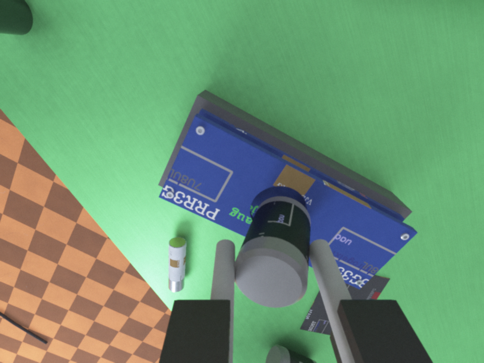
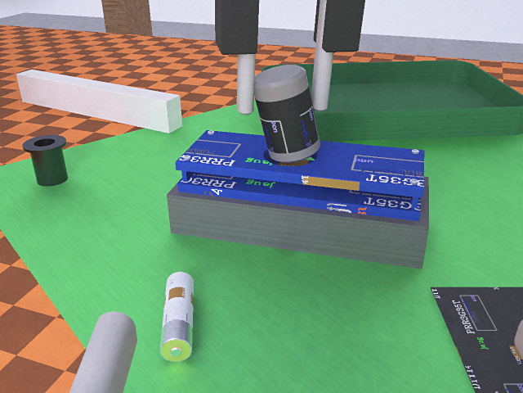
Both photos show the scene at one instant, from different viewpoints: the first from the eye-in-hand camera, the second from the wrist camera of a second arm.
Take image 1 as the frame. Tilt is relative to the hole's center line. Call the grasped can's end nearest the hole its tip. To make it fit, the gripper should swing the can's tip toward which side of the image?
Left

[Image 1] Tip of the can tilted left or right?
Right

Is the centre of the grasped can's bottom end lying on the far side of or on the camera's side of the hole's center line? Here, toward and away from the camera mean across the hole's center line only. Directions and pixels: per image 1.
Far side

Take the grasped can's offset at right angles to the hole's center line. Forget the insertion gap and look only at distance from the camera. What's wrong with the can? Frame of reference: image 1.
Too far from the camera.

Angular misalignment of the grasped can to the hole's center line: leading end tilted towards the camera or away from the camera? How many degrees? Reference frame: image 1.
3 degrees away
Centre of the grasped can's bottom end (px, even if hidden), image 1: (282, 219)
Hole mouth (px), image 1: (278, 211)
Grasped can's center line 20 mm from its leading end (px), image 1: (277, 239)
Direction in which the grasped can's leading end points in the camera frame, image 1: [0.26, -0.40, 0.88]
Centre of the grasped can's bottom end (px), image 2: (295, 151)
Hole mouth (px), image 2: (290, 154)
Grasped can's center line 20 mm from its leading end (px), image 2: (288, 121)
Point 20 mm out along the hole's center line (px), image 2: (290, 124)
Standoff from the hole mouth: 3 mm
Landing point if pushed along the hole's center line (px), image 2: (295, 156)
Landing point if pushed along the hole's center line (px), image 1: (281, 216)

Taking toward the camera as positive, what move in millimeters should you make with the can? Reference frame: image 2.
-2 mm

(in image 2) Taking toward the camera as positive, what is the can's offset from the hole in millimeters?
2 mm

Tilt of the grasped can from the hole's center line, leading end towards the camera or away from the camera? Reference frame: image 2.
Away
